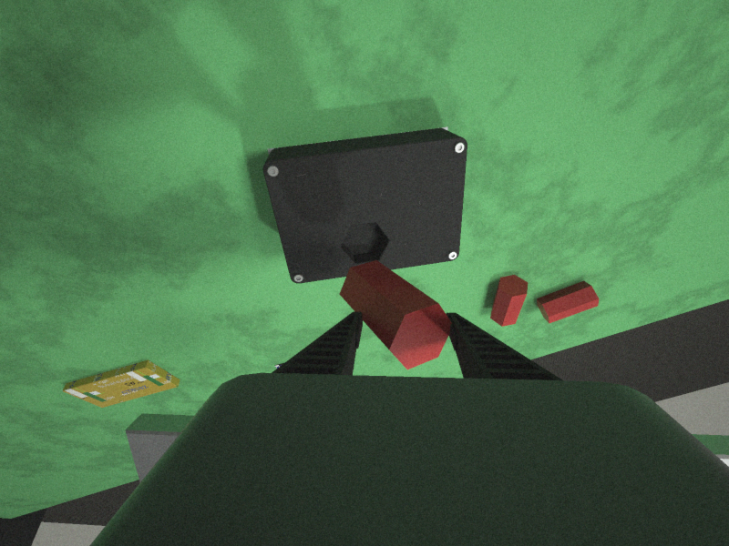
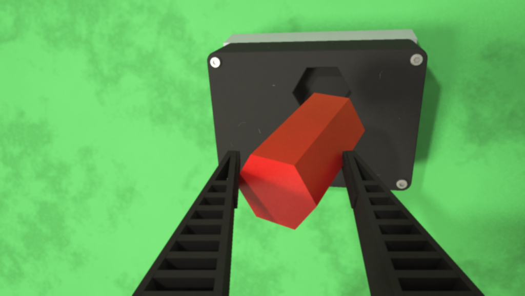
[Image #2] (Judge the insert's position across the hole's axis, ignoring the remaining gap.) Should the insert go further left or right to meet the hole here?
left

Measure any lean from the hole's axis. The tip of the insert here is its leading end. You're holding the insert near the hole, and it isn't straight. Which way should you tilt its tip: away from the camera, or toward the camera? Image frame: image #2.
away

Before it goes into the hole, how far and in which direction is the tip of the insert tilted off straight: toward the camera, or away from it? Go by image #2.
10° toward the camera

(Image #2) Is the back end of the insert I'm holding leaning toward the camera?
No.

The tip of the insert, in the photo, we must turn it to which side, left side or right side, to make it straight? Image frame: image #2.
left

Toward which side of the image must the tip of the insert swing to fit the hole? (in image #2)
Left

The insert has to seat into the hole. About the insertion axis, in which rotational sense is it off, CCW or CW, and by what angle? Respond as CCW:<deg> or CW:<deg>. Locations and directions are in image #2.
CW:2
